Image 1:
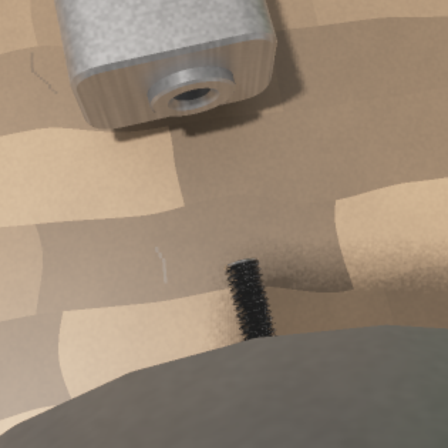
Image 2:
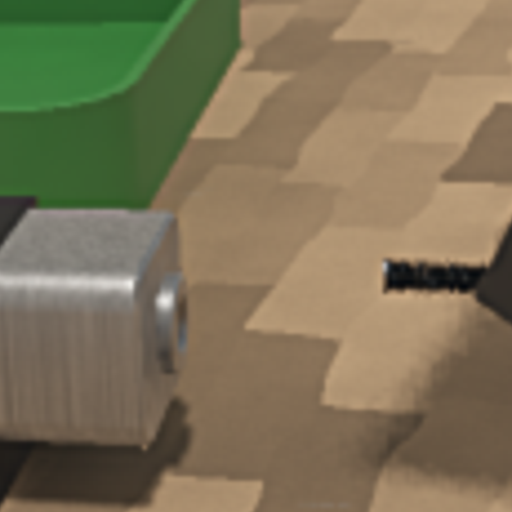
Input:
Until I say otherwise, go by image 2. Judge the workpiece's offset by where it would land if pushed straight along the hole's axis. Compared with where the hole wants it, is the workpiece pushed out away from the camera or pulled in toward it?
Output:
Pulled in
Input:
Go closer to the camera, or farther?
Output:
Farther.
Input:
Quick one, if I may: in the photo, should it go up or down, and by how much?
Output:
Down, 7.2 mm
